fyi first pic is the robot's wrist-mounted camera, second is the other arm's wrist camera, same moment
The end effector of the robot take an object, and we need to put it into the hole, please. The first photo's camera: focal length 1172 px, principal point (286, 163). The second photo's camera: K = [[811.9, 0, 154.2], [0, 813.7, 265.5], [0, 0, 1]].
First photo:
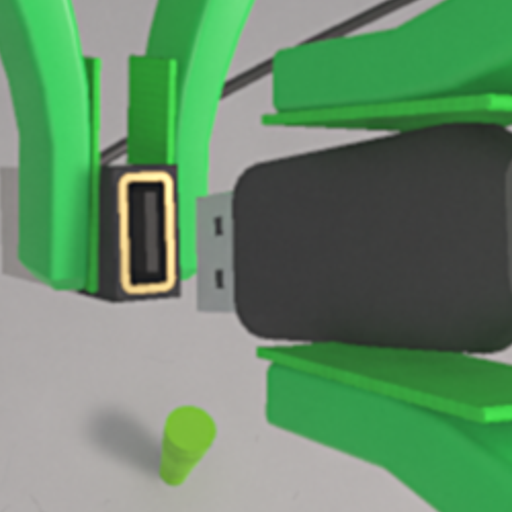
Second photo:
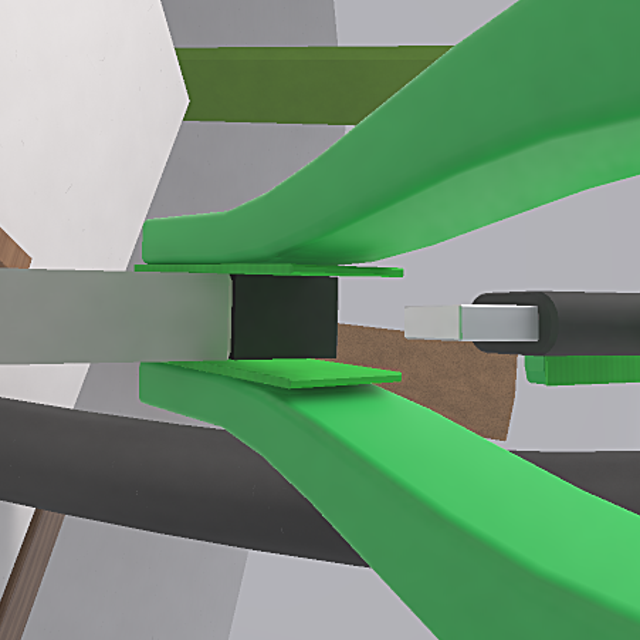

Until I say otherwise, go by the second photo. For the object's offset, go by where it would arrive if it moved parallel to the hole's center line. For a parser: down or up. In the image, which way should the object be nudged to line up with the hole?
up
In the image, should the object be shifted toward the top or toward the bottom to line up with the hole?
Toward the top
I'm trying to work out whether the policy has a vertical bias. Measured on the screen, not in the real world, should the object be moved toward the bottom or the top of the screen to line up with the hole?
Top
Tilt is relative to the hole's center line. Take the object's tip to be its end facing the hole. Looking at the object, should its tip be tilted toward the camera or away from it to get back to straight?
toward
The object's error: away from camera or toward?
Away from the camera.
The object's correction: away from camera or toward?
Toward the camera.
